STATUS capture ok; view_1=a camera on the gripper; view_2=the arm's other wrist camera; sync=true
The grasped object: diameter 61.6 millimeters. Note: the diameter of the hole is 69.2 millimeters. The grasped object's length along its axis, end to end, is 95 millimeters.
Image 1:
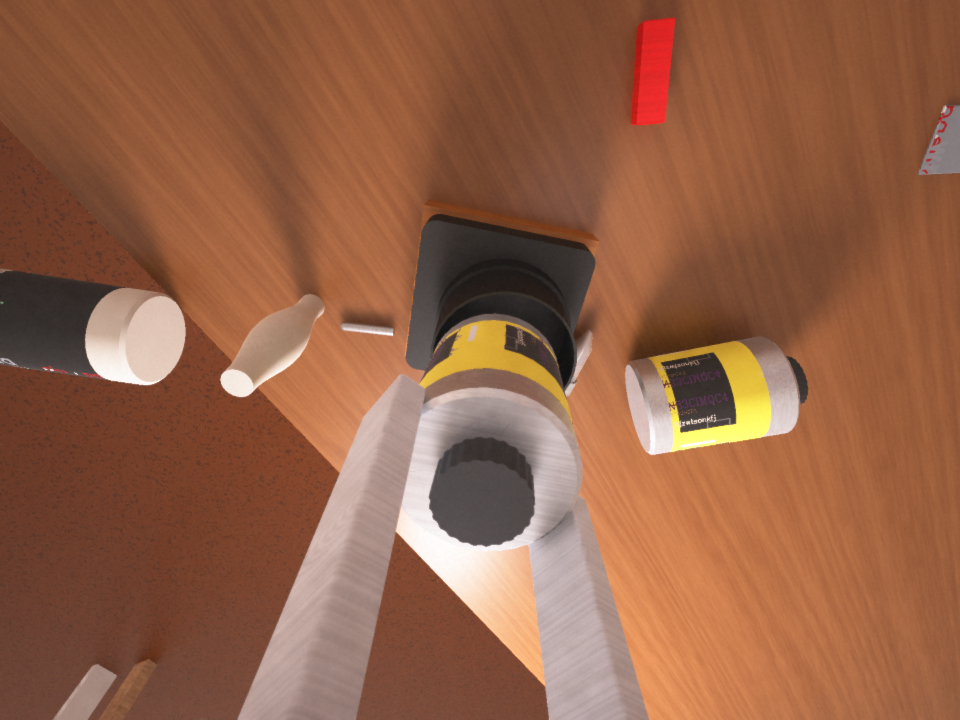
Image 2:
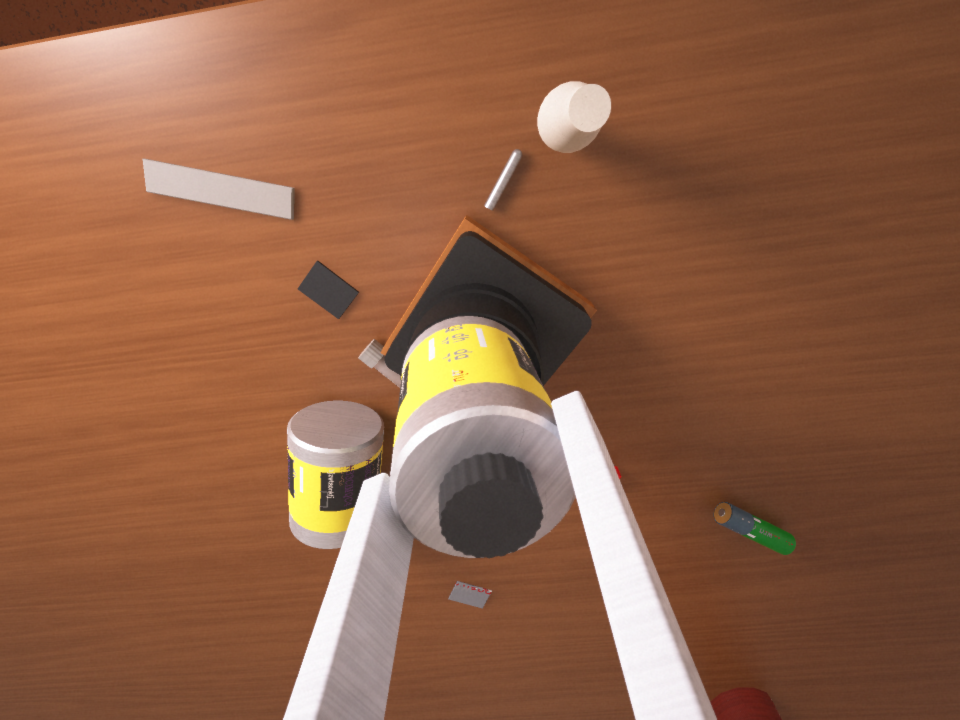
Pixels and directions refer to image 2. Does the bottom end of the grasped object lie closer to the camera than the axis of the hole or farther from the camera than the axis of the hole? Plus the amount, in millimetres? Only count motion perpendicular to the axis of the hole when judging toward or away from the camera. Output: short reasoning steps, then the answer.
Image 2: leading end at (466, 374), hole at (472, 380)
Image 1: leading end at (494, 373), hole at (503, 361)
Let g be the gap along the axis, d the offset away from image 2's camera, and s the offset to the right in image 2
s ≈ -3.0 mm
In image 2 it looks -2.8 mm out along the axis: 0.45 g + 0.89 d + 0.01 s = -2.8
In image 1 it looks 6.0 mm out along the axis: 0.48 g - 0.22 d - 0.85 s = 6.0
Solving: g = 4.7 mm, d = -5.5 mm
So: 5.5 mm closer
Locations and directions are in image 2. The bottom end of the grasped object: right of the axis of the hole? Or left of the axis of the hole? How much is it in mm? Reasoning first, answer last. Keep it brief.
Leading end at (466, 374), hole at (472, 380)
Gap along the axis ≈ 4.7 mm
Pushed straight in, it lands at (466, 370)
Its miss has a component of 6.0 px left
Scale that way ≈ 2.01 px/mm
Offset = 6.0 / 2.01 = 3.0 mm
So: 3.0 mm left
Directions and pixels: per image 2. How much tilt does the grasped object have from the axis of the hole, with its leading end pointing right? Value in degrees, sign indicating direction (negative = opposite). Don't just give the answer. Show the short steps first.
Leading end at (466, 374)
50 mm back along its center line: (476, 432)
If it were straight, that would be at (460, 431)
The difference has a component of 16.4 px right
At about 2.6 px/mm, that's 16.4 / 2.6 = 6.3 mm
Its tail end leans asin(6.3 / 50) = 7° that way, so its leading end points left
So: -7
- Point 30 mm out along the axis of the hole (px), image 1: (504, 394)
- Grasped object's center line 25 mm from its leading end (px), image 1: (491, 396)
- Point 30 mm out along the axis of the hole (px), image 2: (469, 411)
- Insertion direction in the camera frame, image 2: [0.02, -0.41, 0.91]
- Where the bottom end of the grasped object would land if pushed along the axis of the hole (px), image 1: (494, 369)
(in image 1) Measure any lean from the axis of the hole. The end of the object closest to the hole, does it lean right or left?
It leans right.
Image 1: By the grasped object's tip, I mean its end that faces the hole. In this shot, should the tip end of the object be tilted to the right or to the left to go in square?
It should be tilted to the left.
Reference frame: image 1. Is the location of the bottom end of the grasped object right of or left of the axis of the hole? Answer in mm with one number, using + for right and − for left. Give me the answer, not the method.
-4.5
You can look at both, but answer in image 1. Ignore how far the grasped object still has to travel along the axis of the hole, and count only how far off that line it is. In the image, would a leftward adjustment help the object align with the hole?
No
